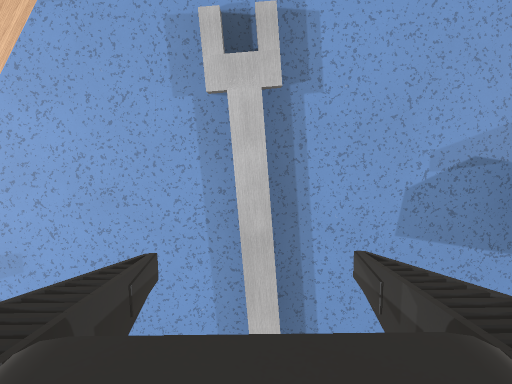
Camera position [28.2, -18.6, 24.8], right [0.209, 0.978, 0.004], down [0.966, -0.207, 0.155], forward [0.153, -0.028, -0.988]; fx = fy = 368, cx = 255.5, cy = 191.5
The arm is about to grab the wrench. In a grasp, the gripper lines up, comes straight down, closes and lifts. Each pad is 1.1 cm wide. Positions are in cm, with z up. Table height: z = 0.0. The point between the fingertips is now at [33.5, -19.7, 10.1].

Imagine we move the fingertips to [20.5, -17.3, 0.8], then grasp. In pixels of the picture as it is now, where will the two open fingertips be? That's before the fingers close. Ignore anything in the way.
[183, 3] and [316, 2]

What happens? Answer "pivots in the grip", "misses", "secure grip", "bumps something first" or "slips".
pivots in the grip

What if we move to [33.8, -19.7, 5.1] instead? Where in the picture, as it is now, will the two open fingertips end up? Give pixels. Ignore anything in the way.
[183, 238] and [329, 237]

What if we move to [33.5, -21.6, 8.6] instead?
[126, 262] and [304, 260]

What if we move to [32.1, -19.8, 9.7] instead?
[149, 232] and [342, 230]

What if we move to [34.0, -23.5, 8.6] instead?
[89, 282] and [265, 280]

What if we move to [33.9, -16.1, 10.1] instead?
[246, 257] and [442, 255]

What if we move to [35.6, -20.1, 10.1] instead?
[162, 315] and [353, 313]

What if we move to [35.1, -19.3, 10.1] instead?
[176, 299] and [369, 297]

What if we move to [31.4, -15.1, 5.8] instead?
[256, 181] and [412, 179]
